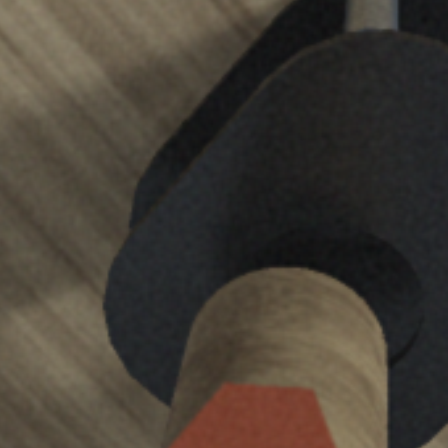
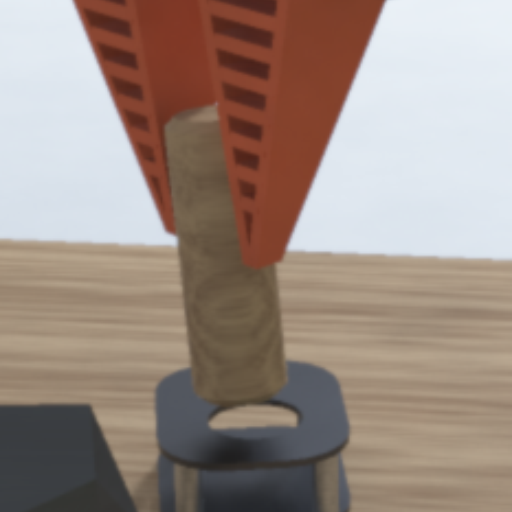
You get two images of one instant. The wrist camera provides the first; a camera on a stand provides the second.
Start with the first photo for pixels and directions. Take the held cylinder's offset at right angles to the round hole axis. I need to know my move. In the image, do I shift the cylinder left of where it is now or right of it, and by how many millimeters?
Right of it, 3.4 mm
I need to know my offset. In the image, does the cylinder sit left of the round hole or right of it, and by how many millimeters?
Left of it, 3.4 mm
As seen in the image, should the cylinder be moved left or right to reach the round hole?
Right
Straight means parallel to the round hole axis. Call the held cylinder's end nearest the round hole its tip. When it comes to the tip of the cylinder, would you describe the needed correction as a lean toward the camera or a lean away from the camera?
Toward
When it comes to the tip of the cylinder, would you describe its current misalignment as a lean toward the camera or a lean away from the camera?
Away
